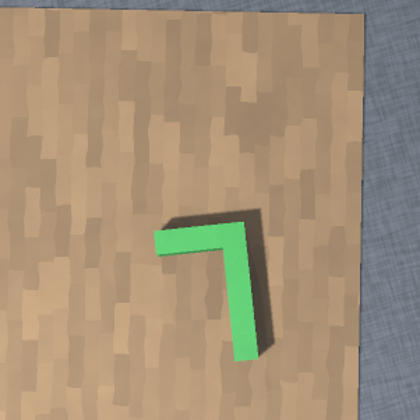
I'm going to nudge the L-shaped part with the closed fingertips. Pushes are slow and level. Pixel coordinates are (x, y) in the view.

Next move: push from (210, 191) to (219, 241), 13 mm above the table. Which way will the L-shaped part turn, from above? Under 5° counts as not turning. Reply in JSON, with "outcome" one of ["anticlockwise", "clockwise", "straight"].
{"outcome": "straight"}

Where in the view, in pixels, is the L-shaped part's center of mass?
(223, 275)
